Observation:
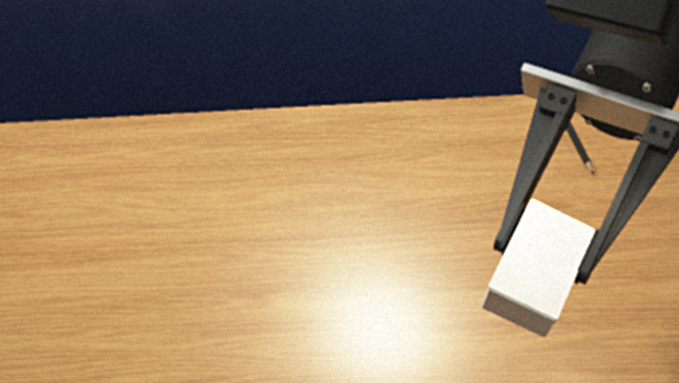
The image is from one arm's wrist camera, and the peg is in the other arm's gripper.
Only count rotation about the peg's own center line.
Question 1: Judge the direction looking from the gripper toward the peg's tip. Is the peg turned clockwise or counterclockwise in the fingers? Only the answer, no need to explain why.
Counterclockwise

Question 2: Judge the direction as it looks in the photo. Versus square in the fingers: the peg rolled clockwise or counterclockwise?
Clockwise

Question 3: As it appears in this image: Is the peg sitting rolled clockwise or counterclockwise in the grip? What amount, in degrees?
Clockwise, 14°

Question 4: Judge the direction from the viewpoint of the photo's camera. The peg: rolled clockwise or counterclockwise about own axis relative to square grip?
Clockwise
